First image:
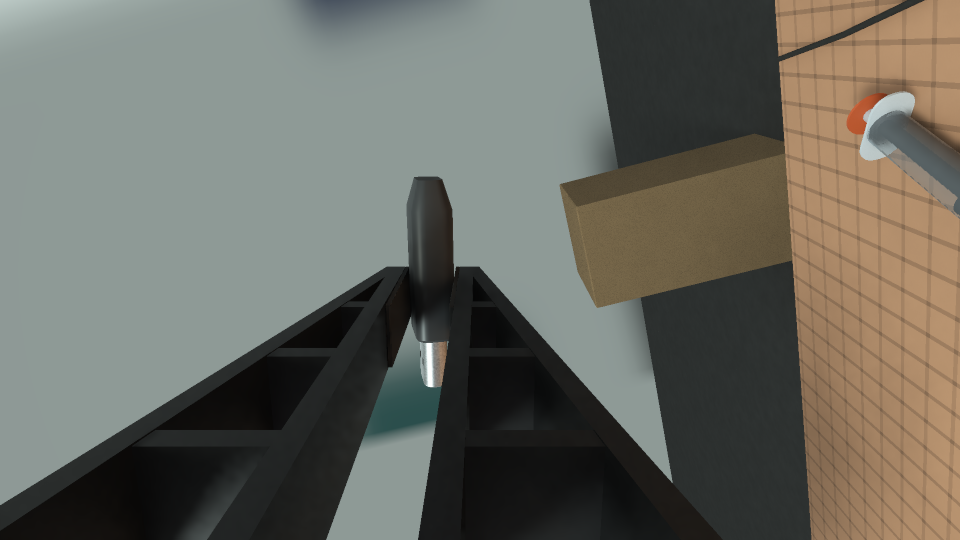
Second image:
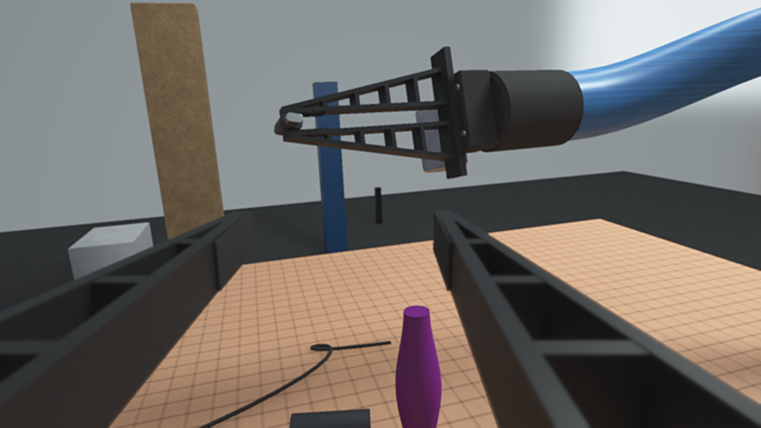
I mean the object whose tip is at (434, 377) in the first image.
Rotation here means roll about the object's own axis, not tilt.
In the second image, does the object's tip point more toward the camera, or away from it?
Toward
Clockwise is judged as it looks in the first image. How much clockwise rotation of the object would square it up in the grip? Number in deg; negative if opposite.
13
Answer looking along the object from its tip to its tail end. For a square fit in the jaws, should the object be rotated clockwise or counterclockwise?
Counterclockwise
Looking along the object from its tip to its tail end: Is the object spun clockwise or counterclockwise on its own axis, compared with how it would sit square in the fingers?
Clockwise
